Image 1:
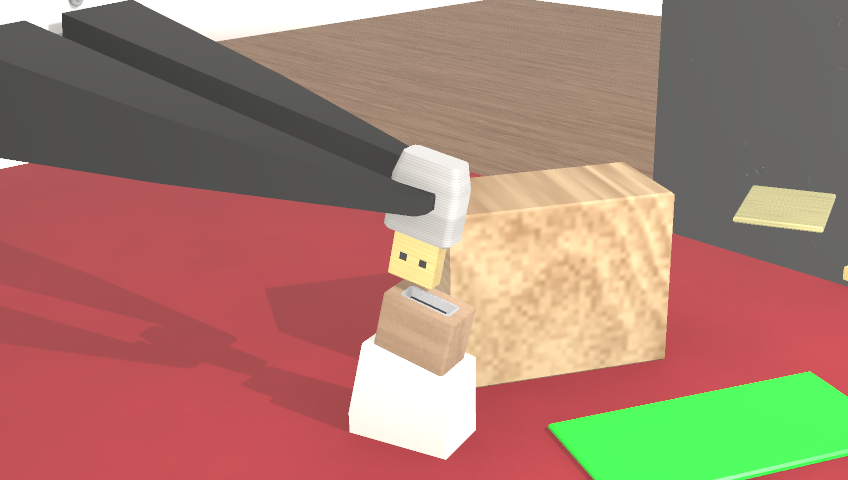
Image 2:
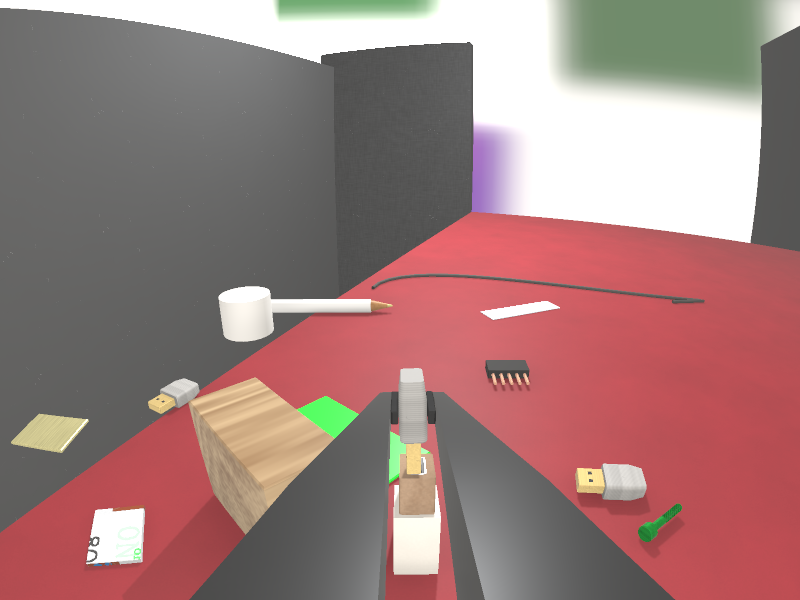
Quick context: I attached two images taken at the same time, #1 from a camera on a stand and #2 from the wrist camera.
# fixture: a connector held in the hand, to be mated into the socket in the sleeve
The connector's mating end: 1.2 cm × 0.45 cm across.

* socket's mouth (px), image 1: (430, 300)
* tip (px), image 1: (413, 278)
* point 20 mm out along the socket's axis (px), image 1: (446, 226)
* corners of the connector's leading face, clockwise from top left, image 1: (387, 272), (396, 266), (440, 284), (430, 290)
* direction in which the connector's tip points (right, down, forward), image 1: [-0.17, 0.89, 0.42]
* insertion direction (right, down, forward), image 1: [-0.19, 0.87, 0.46]
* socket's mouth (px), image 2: (416, 465)
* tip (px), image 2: (413, 465)
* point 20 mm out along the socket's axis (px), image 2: (417, 410)
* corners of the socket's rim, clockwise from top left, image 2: (409, 457), (423, 457), (424, 473), (409, 473)
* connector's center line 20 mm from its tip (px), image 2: (412, 409)
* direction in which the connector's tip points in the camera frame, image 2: [0.03, 0.99, 0.13]
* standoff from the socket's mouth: 3 mm
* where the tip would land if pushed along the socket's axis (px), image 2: (413, 473)
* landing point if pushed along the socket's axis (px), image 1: (411, 288)

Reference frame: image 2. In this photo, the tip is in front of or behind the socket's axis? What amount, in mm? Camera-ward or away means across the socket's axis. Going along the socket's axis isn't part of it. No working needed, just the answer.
6 mm in front

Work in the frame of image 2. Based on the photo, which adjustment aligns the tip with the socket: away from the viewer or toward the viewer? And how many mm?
6 mm away

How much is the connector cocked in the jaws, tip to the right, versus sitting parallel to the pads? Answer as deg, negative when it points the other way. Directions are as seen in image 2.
1.5

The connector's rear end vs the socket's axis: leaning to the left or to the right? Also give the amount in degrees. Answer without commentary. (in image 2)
1.4° left

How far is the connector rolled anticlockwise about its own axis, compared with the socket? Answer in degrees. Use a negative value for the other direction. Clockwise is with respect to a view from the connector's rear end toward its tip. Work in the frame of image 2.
0.5

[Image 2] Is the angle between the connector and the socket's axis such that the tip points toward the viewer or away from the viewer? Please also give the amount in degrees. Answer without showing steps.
2.3° away

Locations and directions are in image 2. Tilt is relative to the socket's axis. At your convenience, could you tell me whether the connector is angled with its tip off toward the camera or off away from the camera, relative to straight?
Away
